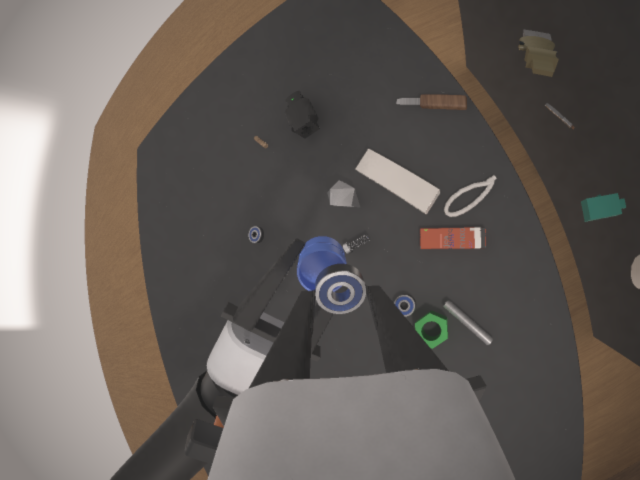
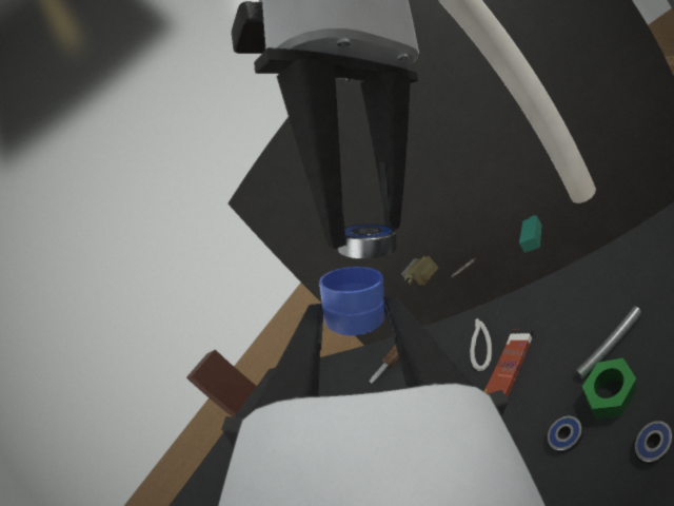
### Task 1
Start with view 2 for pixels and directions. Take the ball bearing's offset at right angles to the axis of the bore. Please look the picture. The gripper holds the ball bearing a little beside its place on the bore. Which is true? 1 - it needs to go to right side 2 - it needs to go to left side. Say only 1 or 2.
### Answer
2
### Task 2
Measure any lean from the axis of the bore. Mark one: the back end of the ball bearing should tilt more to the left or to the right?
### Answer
left
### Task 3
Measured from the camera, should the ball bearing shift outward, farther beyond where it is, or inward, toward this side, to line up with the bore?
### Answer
Inward
